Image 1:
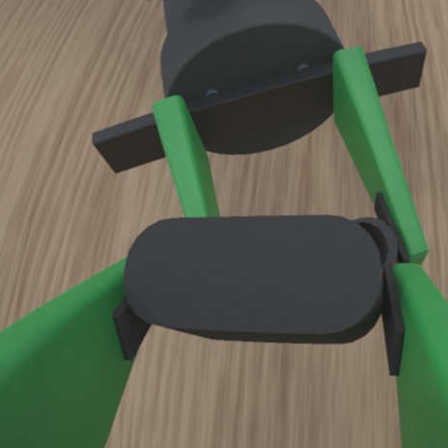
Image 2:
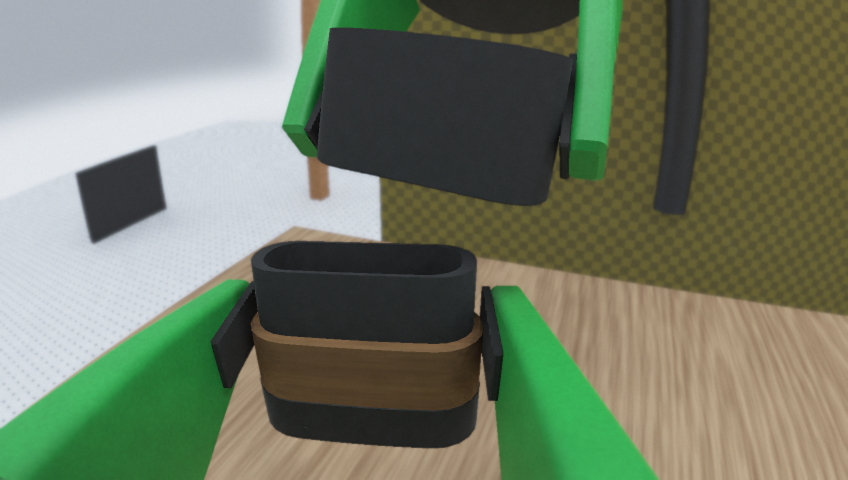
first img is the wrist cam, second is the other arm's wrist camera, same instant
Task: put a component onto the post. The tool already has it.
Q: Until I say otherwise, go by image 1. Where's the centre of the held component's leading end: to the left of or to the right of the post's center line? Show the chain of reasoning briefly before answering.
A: Leading end at (276, 298), post at (317, 260)
Gap along the axis ≈ 14.3 mm
Pushed straight on, it lands at (282, 308)
Its miss has a component of 33.8 px to the left
Scale that way ≈ 3.75 px/mm
Offset = 33.8 / 3.75 = 9.0 mm
Final answer: Left
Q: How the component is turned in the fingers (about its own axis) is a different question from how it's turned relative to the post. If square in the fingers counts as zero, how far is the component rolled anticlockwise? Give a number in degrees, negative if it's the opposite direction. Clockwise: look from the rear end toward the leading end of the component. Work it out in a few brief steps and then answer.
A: Across its leading end, its midline runs from (274, 343) to (279, 254)
Square in the fingers, that would run from (274, 343) to (279, 254)
So it's rolled about 0°
Final answer: 0
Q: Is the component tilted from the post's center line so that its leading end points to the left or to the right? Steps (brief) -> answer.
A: Leading end at (276, 298)
20 mm back along its center line: (253, 280)
If it were straight, that would be at (265, 277)
The difference has a component of 12.3 px to the left
At about 5.13 px/mm, that's 12.3 / 5.13 = 2.4 mm
Its rear end leans asin(2.4 / 20) = 7° that way, so its leading end points to the right
Final answer: Right
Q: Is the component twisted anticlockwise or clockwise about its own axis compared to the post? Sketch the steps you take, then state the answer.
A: Across its leading end, its midline runs from (274, 343) to (279, 254)
Matched to the post, that would run from (288, 341) to (266, 256)
So it's rolled about 18° clockwise
Final answer: Clockwise
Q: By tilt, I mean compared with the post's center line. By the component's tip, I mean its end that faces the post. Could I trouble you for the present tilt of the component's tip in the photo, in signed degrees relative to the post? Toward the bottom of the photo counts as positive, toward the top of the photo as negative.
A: -2°
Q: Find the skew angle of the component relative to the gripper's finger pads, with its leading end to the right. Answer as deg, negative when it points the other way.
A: 7
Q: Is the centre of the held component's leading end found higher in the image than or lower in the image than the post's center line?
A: Lower
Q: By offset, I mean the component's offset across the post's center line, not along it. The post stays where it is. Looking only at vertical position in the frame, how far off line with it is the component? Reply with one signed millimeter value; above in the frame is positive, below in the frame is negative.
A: -13.5 mm
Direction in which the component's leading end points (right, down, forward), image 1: [0.13, 0.35, 0.93]
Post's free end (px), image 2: (361, 257)
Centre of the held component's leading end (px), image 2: (428, 174)
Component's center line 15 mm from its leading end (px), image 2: (438, 101)
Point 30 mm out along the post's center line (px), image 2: (356, 100)
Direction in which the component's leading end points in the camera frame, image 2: [-0.13, 0.93, 0.33]
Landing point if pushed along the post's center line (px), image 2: (427, 240)
